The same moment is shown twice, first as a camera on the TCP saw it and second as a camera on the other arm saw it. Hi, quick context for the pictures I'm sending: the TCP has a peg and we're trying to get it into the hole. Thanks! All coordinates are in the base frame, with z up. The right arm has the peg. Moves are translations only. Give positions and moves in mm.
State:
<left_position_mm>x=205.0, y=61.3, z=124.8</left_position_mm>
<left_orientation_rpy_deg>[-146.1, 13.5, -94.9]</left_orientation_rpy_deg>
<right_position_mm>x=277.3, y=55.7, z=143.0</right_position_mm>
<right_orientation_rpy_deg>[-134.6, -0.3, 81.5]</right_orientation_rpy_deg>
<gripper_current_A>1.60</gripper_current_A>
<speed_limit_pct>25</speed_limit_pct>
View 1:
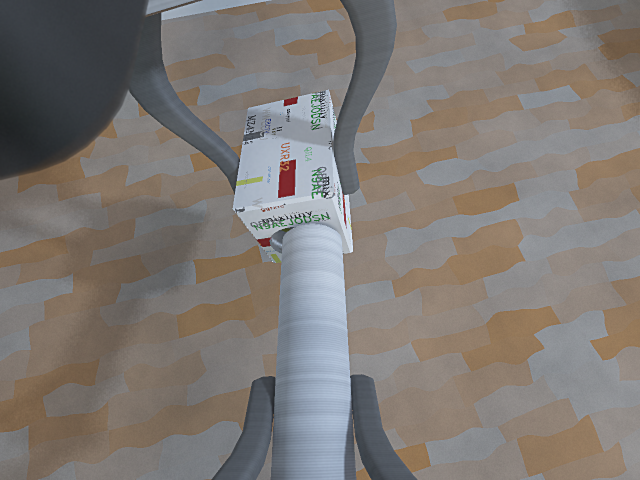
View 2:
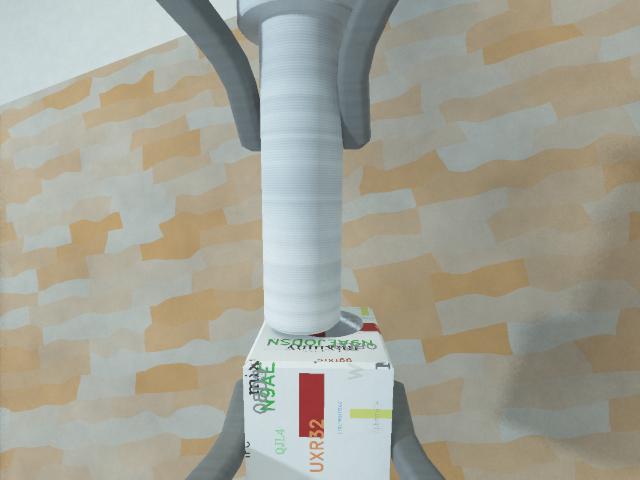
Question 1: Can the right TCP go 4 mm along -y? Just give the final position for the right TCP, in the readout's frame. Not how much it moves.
x=277.3, y=51.7, z=143.0
